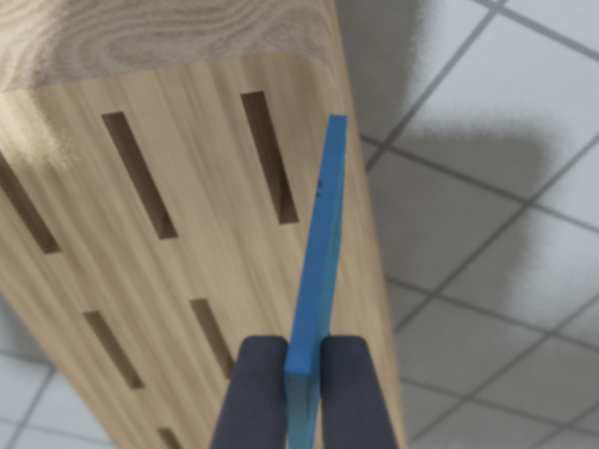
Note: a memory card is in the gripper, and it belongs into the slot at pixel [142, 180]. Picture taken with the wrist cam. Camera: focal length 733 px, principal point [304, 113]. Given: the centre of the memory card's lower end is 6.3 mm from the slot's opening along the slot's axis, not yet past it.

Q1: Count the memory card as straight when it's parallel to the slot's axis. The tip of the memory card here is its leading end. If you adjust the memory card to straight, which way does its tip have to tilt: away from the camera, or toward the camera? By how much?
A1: Away from the camera, 5 degrees
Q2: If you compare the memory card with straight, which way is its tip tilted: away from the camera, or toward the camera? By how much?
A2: Toward the camera, 5 degrees
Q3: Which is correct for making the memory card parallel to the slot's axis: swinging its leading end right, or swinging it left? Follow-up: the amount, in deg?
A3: left, 8°
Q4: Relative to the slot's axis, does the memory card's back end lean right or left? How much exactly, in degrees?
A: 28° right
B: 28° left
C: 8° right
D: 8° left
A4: D
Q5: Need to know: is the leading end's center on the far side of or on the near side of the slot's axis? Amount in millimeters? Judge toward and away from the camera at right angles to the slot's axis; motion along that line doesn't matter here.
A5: near side, 9.1 mm
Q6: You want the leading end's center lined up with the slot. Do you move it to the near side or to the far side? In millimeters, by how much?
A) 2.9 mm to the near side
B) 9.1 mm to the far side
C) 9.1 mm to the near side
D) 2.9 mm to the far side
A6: B
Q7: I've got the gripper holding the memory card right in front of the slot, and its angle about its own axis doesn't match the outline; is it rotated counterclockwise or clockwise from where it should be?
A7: It's rotated 10° clockwise from where it should be.
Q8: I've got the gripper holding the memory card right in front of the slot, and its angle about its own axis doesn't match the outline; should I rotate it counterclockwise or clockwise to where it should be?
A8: Rotate it 10° counterclockwise.
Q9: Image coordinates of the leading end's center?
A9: [336, 182]
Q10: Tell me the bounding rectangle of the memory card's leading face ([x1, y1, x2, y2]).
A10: [326, 112, 347, 240]
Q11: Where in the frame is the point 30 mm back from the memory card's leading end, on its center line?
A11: [300, 414]
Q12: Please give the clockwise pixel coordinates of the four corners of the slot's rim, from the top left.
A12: [100, 114], [123, 111], [179, 237], [159, 240]
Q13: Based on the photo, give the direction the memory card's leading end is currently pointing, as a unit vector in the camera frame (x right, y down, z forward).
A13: [0.15, -0.68, 0.72]
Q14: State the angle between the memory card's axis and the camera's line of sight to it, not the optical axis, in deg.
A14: 49°
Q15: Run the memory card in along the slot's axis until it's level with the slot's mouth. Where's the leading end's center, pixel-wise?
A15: [334, 148]
